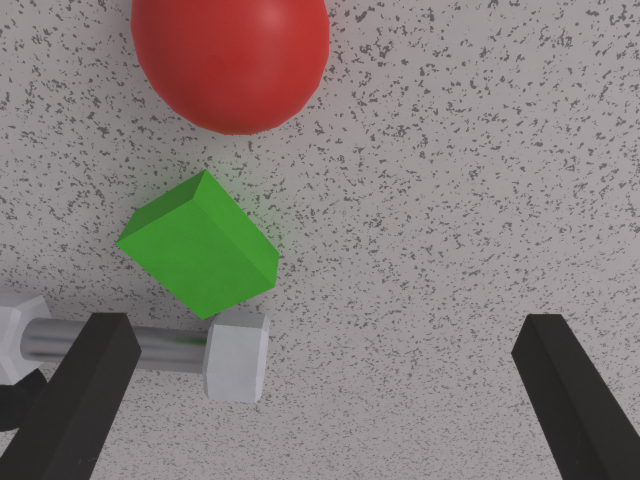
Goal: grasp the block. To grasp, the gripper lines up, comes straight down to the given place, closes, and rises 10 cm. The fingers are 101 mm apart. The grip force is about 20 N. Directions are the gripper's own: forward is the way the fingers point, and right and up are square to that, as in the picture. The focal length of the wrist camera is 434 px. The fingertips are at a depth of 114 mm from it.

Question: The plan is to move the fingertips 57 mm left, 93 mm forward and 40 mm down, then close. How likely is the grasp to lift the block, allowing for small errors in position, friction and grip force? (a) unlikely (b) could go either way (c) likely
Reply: c

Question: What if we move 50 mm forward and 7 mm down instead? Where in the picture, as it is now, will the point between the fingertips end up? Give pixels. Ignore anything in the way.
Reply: [325, 237]

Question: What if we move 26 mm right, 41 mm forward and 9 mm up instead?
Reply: [405, 217]

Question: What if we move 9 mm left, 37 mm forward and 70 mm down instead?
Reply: [305, 373]

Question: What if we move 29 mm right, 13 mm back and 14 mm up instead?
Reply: [459, 338]
